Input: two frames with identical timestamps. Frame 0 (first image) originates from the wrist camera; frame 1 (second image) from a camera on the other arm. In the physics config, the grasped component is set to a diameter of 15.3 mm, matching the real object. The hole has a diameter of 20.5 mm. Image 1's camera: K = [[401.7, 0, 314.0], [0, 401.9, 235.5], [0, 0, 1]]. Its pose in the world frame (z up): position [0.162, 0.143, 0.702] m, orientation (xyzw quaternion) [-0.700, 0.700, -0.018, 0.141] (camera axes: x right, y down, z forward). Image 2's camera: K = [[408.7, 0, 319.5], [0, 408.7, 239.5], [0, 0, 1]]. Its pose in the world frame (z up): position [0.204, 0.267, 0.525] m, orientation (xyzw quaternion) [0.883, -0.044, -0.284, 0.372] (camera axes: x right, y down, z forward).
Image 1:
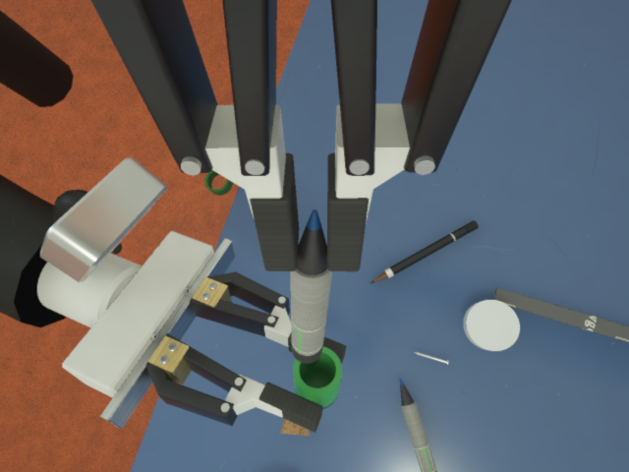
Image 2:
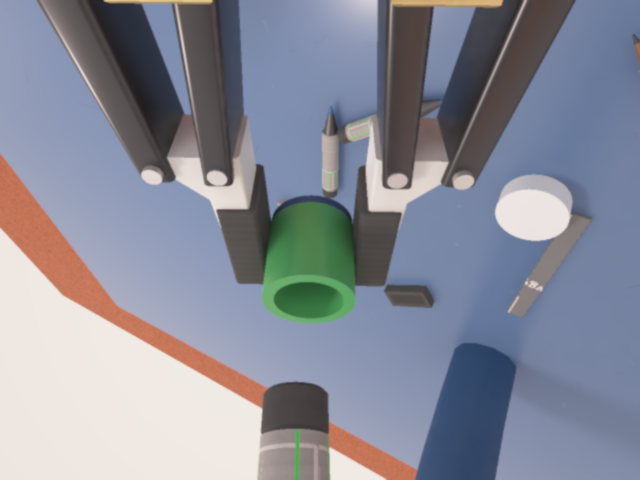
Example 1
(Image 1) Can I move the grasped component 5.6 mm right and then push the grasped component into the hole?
Yes. It's already straight, so go ahead.
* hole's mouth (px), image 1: (317, 369)
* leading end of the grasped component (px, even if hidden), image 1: (306, 349)
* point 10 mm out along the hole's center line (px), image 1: (317, 362)
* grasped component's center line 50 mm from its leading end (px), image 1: (309, 297)
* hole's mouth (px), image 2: (308, 301)
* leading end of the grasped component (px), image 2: (295, 391)
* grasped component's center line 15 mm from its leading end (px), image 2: (294, 462)
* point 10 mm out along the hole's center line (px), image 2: (307, 333)
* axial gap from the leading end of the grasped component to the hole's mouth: 27.6 mm
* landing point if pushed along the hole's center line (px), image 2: (301, 291)
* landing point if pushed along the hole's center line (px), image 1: (307, 368)
